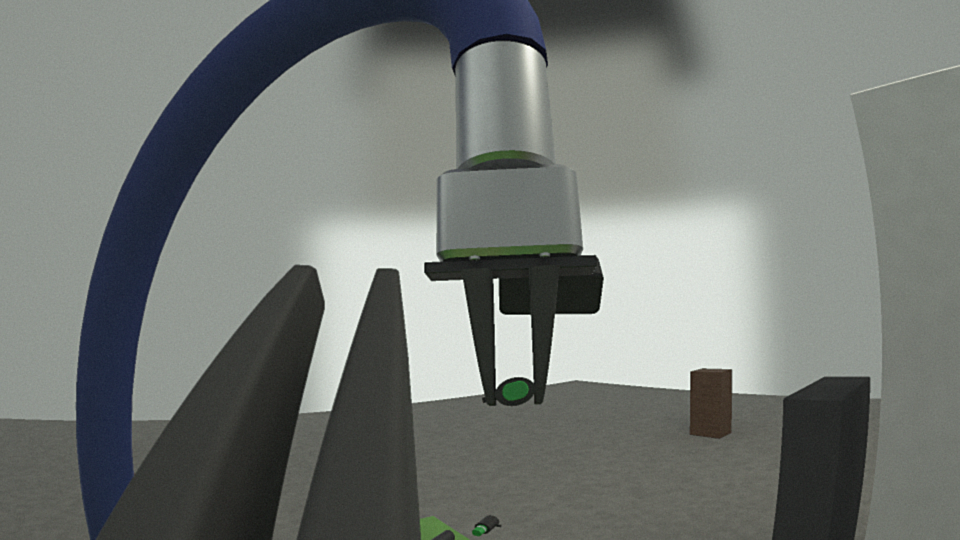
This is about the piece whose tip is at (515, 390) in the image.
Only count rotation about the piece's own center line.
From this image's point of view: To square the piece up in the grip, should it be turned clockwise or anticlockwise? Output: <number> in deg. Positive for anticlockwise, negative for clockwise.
-13
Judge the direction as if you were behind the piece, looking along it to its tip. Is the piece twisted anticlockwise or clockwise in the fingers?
Clockwise
